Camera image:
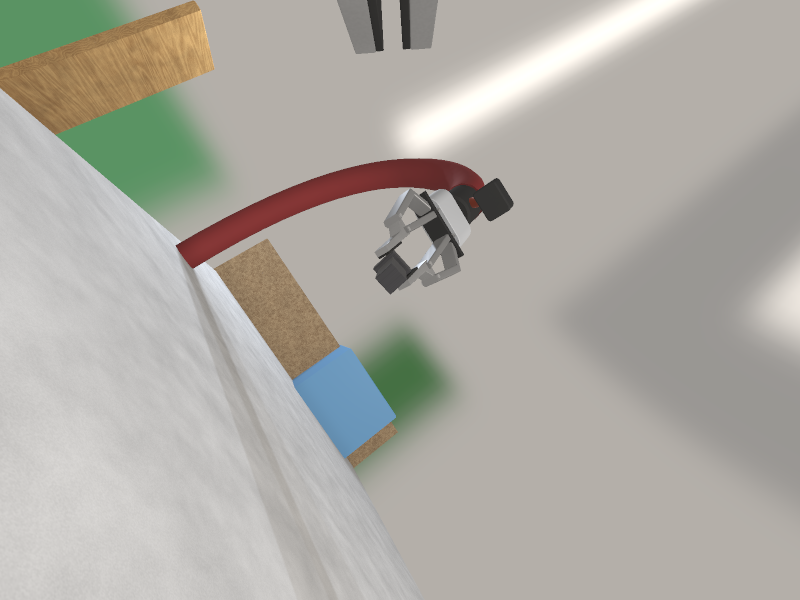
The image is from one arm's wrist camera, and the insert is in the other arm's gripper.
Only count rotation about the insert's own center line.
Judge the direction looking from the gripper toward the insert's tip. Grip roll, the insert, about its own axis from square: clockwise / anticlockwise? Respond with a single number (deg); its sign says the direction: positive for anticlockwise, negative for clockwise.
-10

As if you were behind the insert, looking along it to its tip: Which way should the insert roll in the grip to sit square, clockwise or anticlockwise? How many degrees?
10° anticlockwise

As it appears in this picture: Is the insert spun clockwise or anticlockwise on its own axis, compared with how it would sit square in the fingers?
Anticlockwise
